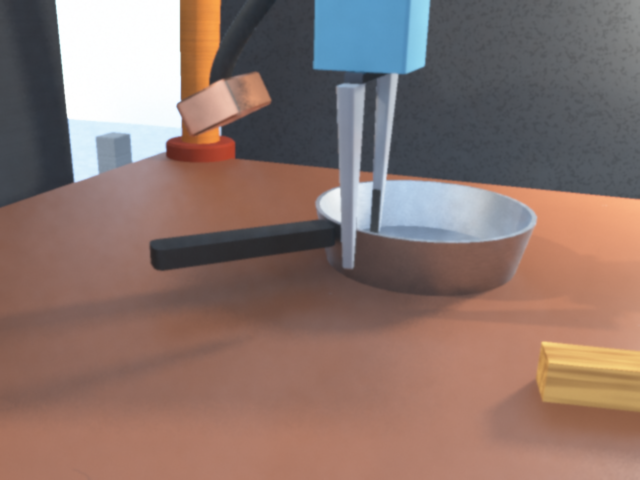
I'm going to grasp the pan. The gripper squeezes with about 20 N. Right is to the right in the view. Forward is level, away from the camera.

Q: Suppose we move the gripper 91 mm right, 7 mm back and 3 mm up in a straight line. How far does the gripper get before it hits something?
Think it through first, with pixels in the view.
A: Path of the gripper's tip: (362, 249) to (500, 252)
Height above the table: 32 mm to 34 mm
Nothing is in the way.
Answer: All the way
